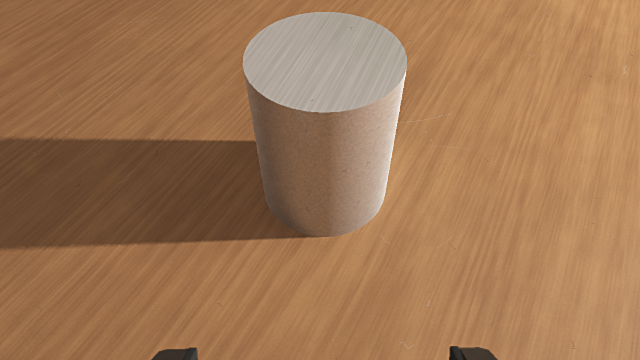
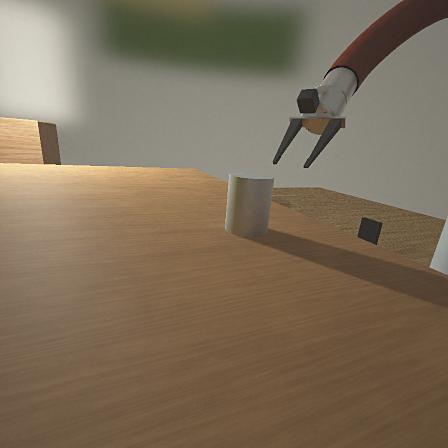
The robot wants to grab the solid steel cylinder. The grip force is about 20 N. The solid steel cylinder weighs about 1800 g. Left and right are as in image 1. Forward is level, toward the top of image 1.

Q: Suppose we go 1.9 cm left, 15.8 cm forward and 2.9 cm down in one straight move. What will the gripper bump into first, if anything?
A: The solid steel cylinder
